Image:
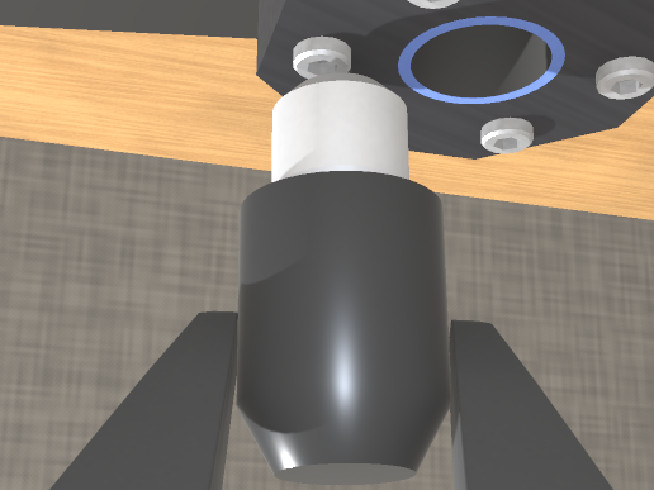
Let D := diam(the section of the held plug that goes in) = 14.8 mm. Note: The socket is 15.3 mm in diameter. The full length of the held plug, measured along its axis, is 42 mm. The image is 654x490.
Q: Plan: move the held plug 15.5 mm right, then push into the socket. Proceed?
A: Yes. It's already straight, so go ahead.

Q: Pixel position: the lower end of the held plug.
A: [339, 97]

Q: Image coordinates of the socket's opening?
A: [480, 63]

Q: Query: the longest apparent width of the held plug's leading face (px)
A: 94

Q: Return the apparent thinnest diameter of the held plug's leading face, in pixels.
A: 47

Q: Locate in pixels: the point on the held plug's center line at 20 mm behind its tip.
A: [341, 267]

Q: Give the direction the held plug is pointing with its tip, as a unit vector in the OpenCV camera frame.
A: [0.00, -0.96, 0.27]

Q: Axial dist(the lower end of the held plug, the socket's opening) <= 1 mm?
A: no

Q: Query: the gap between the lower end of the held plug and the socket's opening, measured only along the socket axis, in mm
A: 3.6

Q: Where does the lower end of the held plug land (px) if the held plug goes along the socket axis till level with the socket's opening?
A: [339, 68]

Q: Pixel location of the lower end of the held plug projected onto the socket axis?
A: [481, 92]
